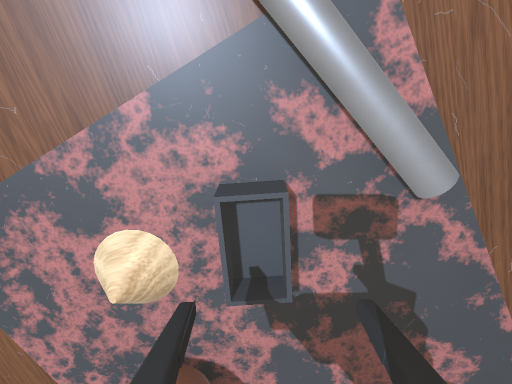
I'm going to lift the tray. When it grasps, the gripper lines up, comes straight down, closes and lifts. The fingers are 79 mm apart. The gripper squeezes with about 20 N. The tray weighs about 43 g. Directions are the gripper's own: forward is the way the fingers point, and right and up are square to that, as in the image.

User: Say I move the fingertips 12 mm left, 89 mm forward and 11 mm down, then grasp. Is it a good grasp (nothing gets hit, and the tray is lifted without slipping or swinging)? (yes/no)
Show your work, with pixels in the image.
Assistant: Open fingertips: (203, 242) and (301, 241)
Their height above the table: 15 mm
Way in: clear.
The fingers overlap it by 19 mm from their tips.
Width at the pads: 52 mm
Once gripped, the pads press on it head-on.
Weight: about 43 g
Center of mass: (255, 240), 2 mm horizontally from the middle of where it's gripped
The pads can hold that.
Answer: yes

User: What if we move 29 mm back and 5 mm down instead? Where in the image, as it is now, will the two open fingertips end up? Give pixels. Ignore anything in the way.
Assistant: (182, 368) and (381, 365)

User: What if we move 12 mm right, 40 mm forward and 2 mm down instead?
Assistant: (228, 265) and (352, 264)
